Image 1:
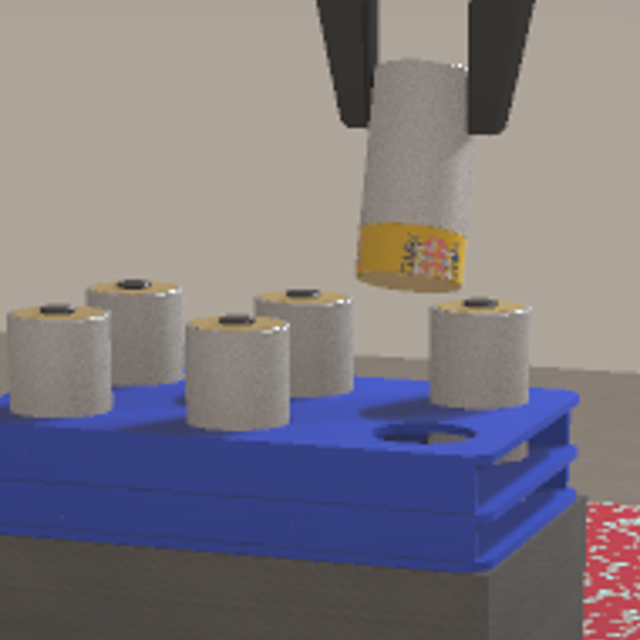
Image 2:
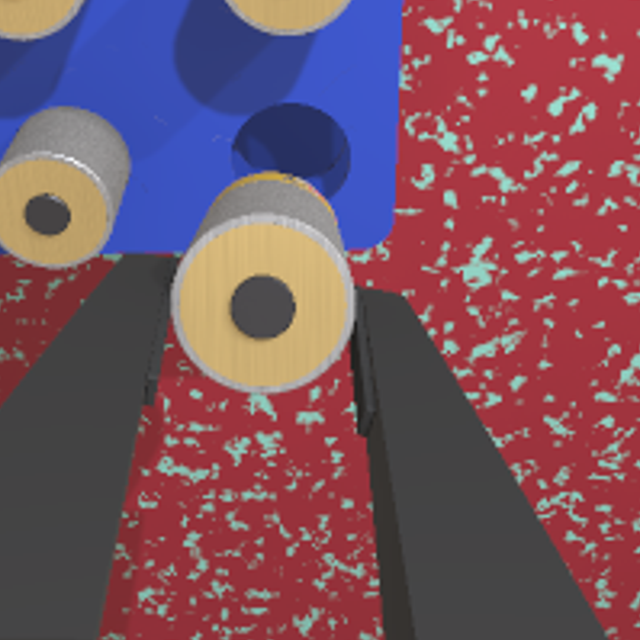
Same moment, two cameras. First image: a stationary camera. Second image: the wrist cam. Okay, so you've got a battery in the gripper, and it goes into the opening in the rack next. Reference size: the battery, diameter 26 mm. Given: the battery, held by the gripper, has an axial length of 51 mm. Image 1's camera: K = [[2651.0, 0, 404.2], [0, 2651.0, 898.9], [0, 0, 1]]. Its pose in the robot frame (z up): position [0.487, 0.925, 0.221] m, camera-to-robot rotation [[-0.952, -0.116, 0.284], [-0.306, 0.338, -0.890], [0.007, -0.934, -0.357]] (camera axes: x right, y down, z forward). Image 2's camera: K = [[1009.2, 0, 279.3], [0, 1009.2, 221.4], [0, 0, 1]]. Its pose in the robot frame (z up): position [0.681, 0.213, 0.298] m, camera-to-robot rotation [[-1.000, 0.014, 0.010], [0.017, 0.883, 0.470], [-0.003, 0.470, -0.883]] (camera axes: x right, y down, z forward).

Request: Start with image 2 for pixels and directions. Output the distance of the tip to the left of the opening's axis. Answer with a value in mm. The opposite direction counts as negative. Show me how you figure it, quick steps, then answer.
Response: Tip at [270, 240], opening at [290, 159]
Gap along the axis ≈ 36.1 mm
Pushed straight in, it lands at [272, 160]
Its miss has a component of 18.5 px left
Scale that way ≈ 4.55 px/mm
Offset = 18.5 / 4.55 = 4.1 mm
So: 4.1
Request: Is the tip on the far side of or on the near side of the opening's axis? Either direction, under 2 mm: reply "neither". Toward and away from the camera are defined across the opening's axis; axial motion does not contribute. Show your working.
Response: Image 2: tip at [270, 240], opening at [290, 159]
Image 1: tip at [408, 283], opening at [423, 433]
Let g be the gap along the axis, d the offset away from image 2's camera, and s the offset to the right in image 2
s ≈ -4.1 mm
In image 2 it looks 15.2 mm out along the axis: 0.41 g + 0.91 d + 0.02 s = 15.2
In image 1 it looks 35.6 mm out along the axis: 0.98 g - 0.18 d - 0.06 s = 35.6
Solving: g = 36.2 mm, d = 0.5 mm
So: neither
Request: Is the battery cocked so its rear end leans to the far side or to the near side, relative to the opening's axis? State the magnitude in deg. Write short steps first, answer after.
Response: Tip at [270, 240]
50 mm back along its center line: [262, 306]
If it were straight, that would be at [266, 408]
The difference has a component of 91.5 px to the near side
At about 5.77 px/mm, that's 91.5 / 5.77 = 15.9 mm
Its rear end leans asin(15.9 / 50) = 19° that way, so its tip points to the far side
So: near side, 19°
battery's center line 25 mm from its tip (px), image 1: [418, 178]
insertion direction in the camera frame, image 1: [-0.01, 0.93, 0.36]
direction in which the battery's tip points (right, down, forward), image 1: [-0.10, 0.99, 0.06]
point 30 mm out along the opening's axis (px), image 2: [291, 223]
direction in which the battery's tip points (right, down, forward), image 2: [0.01, -0.16, 0.99]
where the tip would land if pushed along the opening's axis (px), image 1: [406, 432]
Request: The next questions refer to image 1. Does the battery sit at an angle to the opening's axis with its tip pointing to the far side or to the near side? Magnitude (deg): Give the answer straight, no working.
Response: near side, 18°
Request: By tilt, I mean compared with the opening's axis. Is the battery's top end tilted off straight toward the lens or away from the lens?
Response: Away from the lens, 18 degrees.
